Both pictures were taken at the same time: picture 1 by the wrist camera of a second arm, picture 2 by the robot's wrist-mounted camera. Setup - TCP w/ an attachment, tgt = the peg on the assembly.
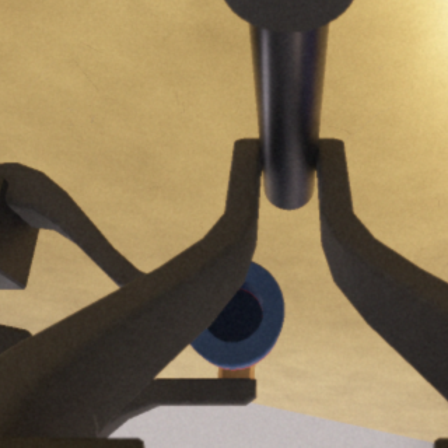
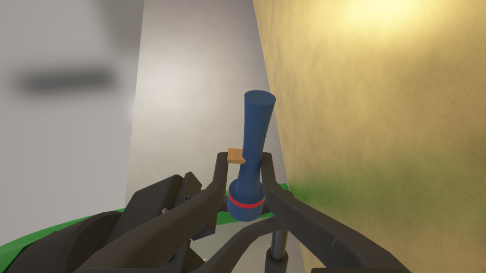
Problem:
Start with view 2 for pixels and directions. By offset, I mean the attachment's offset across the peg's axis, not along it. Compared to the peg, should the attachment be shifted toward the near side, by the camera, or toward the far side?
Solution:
Toward the far side, 11.1 mm.
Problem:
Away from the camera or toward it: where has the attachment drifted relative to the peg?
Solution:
Toward it
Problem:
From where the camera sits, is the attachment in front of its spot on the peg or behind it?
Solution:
in front
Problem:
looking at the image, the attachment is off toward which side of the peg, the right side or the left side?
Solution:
the left side
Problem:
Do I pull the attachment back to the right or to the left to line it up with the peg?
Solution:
right
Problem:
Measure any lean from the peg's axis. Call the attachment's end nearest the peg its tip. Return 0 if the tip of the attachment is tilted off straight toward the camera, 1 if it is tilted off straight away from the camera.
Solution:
1
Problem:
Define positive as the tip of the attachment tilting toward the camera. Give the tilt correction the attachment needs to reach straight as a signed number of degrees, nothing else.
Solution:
2.4
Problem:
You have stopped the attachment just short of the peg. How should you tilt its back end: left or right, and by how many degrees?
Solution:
Left, 5.3°
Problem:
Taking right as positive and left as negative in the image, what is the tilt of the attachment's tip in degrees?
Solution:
-5.3°
